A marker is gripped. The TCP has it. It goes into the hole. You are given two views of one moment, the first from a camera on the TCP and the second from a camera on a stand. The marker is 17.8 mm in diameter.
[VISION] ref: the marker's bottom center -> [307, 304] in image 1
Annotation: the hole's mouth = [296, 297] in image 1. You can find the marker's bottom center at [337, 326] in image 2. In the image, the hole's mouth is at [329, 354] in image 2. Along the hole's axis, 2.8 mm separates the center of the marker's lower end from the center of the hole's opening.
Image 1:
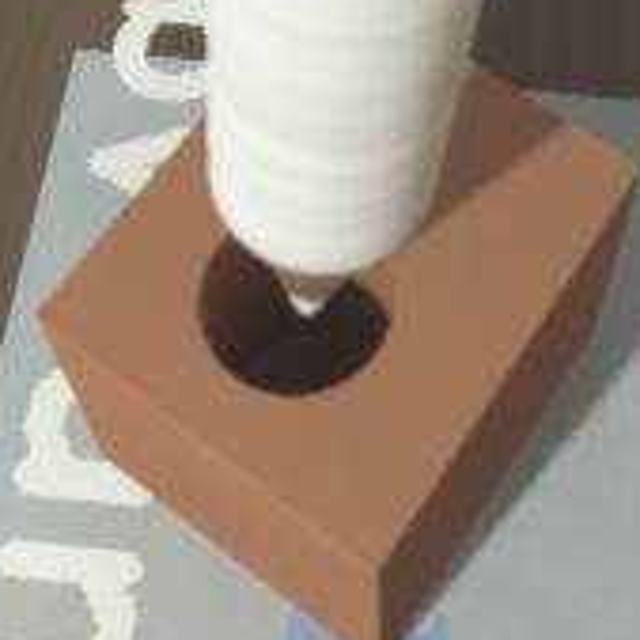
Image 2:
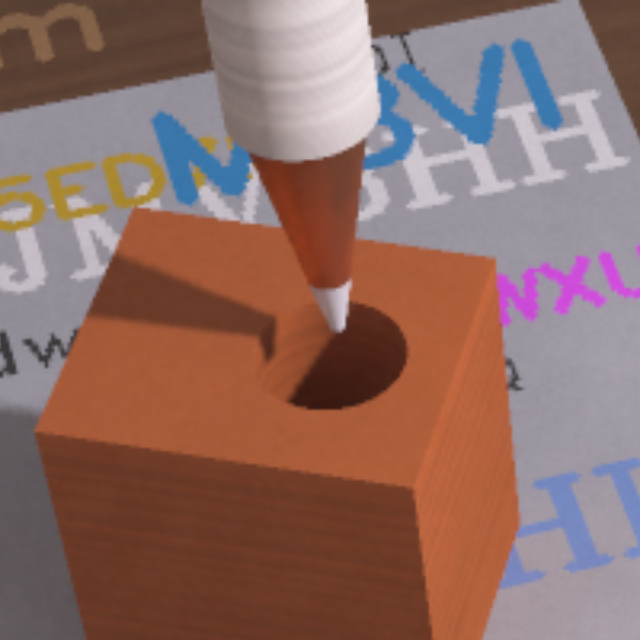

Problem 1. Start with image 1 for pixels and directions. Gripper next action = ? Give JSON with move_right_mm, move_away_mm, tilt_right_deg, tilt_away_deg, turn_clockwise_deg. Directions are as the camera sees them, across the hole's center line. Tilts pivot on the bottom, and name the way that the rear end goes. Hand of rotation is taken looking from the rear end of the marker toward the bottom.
{"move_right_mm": -1.0, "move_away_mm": 1.9, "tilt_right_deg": -5, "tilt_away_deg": 1, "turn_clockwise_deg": 0}
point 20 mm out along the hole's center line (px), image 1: [285, 211]
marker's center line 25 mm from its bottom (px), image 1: [320, 193]
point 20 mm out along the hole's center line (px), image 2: [310, 227]
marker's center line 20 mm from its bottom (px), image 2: [314, 189]
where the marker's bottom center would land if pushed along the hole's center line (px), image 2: [339, 344]
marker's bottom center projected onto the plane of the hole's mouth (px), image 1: [308, 315]
